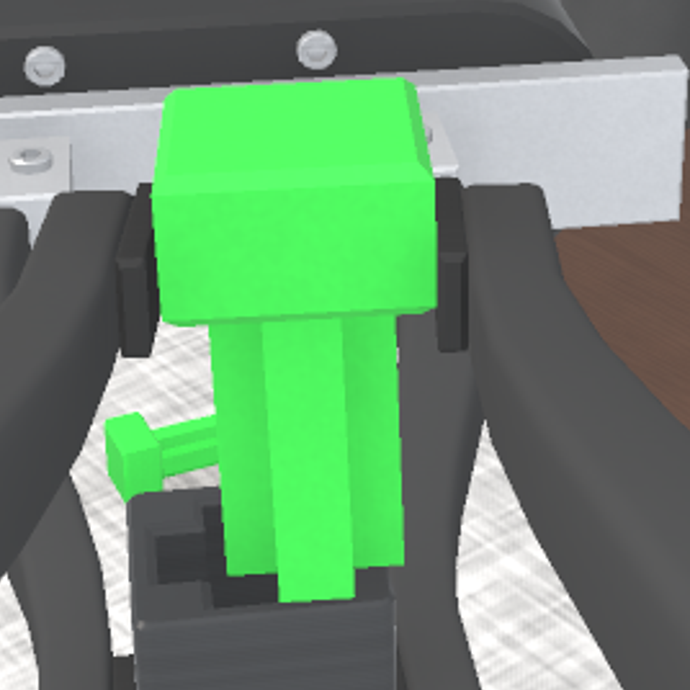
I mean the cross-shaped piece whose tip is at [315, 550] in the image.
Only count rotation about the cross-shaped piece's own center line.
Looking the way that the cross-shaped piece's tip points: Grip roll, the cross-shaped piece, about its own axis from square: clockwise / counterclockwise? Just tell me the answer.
Counterclockwise
